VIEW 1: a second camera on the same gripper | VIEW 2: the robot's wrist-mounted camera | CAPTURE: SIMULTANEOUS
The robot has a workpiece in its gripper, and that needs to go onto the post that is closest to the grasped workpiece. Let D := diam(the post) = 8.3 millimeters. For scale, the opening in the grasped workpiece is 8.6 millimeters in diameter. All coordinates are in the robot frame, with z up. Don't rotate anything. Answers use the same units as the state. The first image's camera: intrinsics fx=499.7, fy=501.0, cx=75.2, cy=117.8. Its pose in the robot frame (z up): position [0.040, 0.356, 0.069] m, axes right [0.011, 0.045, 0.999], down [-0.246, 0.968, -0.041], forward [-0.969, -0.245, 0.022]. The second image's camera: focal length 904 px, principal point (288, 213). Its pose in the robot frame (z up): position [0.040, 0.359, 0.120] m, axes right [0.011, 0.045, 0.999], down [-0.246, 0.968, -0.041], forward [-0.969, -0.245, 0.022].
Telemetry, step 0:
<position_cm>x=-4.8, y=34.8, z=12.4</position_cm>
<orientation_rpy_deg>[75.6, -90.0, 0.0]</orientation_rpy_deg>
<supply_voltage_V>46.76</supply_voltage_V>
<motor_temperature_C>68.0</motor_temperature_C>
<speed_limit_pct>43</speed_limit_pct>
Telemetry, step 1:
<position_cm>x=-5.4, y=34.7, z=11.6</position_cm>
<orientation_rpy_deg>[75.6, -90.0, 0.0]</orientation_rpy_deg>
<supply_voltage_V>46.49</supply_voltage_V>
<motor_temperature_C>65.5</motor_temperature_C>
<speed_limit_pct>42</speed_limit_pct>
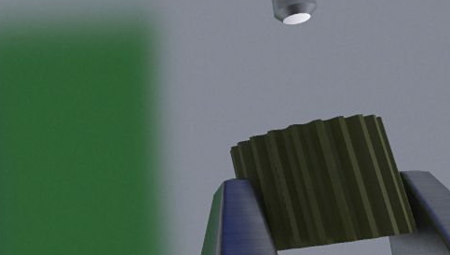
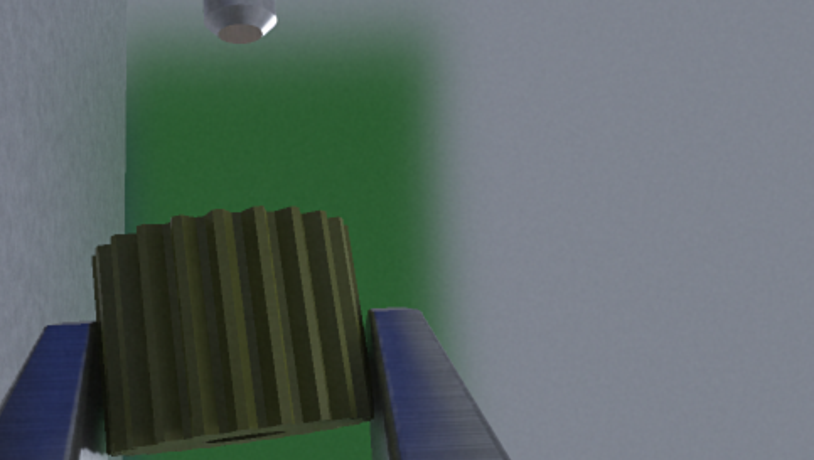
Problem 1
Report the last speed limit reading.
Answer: 42%
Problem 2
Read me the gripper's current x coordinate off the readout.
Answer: -5.4 cm
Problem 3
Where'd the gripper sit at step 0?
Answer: x=-4.8, y=34.8, z=12.4
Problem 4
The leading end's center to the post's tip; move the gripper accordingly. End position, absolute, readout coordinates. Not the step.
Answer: x=-5.4, y=32.2, z=11.9
